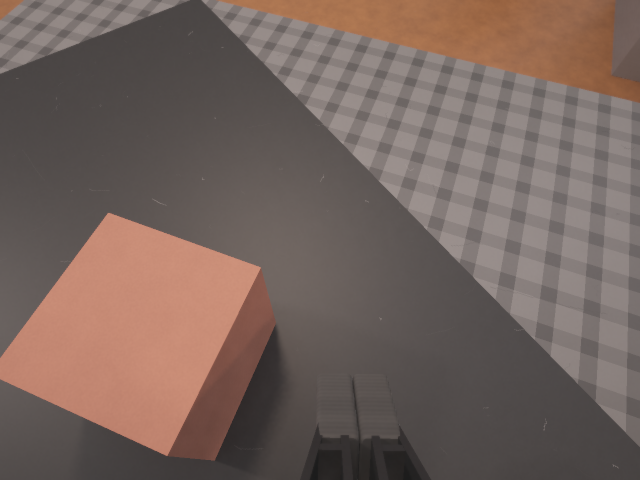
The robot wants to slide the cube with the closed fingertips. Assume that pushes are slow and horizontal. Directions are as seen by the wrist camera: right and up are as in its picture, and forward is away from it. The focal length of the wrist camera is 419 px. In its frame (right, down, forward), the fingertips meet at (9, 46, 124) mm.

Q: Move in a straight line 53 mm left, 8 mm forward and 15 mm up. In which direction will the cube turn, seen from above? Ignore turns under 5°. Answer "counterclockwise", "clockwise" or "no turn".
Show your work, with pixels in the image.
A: The push goes from (351, 395) to (182, 337).
In the image, it goes mostly left.
The center of mass is at (164, 342). Projected to the push's height, it's at (140, 322).
The push's line passes through the center of mass.
Pushing left, through the center of mass, slides it with almost no turn.
Answer: no turn

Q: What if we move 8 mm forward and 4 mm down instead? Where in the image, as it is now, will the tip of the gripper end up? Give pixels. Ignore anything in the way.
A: (349, 398)

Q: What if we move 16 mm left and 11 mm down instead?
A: (297, 433)

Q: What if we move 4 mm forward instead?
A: (350, 390)

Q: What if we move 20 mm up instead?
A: (351, 327)

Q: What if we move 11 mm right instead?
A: (387, 395)

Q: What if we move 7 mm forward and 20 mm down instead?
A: (349, 453)
